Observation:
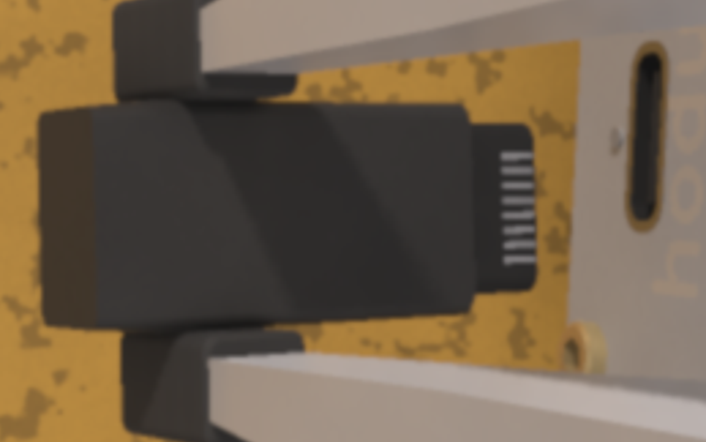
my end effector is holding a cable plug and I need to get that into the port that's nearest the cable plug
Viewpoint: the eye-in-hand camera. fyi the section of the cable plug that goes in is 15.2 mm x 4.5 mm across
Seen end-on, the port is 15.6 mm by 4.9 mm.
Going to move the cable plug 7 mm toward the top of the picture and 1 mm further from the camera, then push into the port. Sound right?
No. Swing the cable plug's rear end 3° toward the top of the picture and 15° further from the camera, pivoting on its tip. Turn it 2° clockwise, as seen from its rear end. Then make that move, and slide it straight in.

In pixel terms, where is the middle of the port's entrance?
(646, 136)

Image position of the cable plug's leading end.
(521, 207)

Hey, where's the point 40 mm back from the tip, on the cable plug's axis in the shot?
(131, 217)

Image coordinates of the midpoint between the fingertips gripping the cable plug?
(163, 216)

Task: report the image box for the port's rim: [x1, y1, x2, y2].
[630, 52, 663, 221]

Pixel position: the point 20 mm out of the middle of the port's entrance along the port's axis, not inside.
(445, 125)

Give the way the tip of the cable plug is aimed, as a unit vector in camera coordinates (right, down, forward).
[0.87, -0.01, 0.49]

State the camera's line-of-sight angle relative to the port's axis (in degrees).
61°

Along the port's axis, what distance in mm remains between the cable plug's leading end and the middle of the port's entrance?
13 mm

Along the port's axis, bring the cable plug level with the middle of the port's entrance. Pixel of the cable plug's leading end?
(649, 213)

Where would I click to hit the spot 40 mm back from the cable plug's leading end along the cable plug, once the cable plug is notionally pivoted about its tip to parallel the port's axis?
(87, 186)

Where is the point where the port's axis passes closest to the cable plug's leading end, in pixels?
(519, 129)

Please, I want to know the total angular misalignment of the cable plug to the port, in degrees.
15°
